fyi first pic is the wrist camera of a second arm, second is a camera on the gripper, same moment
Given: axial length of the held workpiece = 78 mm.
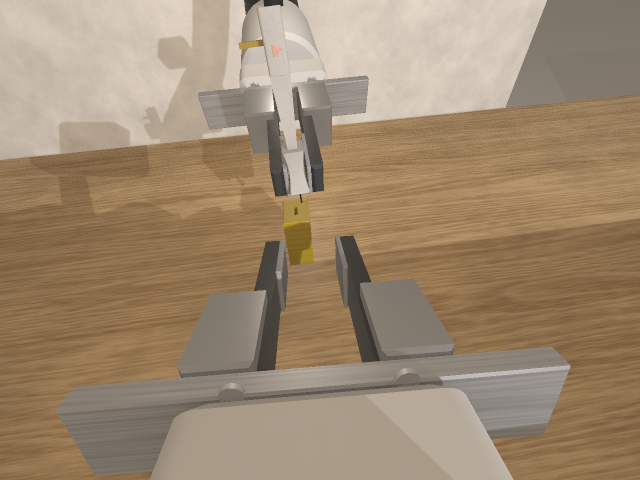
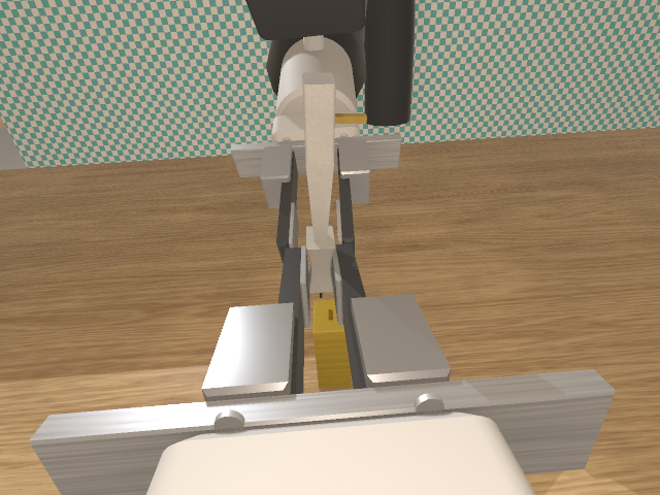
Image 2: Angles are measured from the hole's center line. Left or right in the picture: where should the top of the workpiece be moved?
Left
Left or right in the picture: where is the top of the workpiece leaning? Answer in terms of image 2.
Right
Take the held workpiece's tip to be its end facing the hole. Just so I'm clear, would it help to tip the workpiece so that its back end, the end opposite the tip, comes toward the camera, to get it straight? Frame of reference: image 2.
No
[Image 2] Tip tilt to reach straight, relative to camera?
8° toward the camera.
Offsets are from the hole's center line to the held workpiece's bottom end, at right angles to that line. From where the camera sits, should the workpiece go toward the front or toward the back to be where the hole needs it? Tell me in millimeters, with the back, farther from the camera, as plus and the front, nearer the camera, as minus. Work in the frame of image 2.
-3 mm
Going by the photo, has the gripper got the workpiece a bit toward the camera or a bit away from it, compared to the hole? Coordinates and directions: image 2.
A bit away from the camera, 3 mm.
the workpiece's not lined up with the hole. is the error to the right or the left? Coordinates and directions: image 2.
to the left
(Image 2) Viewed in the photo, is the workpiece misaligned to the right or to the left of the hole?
Left
